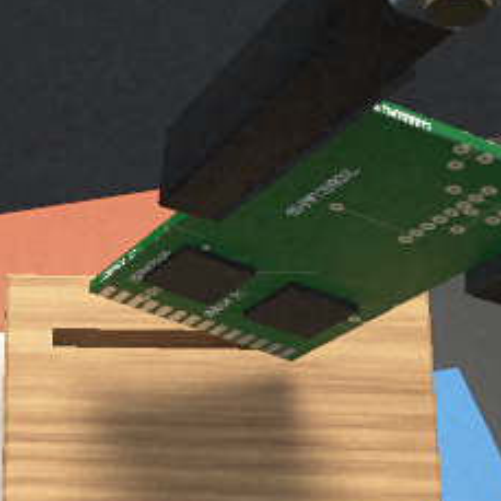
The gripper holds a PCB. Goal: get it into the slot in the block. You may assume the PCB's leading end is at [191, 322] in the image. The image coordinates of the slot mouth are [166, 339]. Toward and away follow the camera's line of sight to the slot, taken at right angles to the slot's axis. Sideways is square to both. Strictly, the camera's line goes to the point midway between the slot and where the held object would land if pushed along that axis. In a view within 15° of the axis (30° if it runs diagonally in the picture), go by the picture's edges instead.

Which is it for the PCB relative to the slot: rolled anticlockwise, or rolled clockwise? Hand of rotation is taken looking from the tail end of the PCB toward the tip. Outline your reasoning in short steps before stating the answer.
Across its tip, its midline runs from [88, 287] to [291, 356]
Matched to the slot, that would run from [86, 308] to [292, 336]
So it's rolled about 11° clockwise
So: clockwise
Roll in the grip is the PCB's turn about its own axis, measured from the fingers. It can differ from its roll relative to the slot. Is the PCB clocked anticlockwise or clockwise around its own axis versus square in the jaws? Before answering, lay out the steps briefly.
Across its tip, its midline runs from [88, 287] to [291, 356]
Square in the fingers, that would run from [87, 294] to [292, 349]
So it's rolled about 4° clockwise
So: clockwise
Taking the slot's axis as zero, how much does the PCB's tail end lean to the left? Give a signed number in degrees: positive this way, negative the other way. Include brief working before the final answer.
Tip at [191, 322]
50 mm back along its center line: [420, 175]
If it were straight, that would be at [254, 156]
The difference has a component of 165.7 px to the right
At about 10.21 px/mm, that's 165.7 / 10.21 = 16.2 mm
Its tail end leans asin(16.2 / 50) = 19° that way, so its tip points to the left
So: -19
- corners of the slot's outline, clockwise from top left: [52, 328], [281, 331], [282, 350], [52, 346]
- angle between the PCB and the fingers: 0 degrees
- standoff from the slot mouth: 7.4 mm
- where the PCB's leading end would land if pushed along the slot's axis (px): [185, 340]
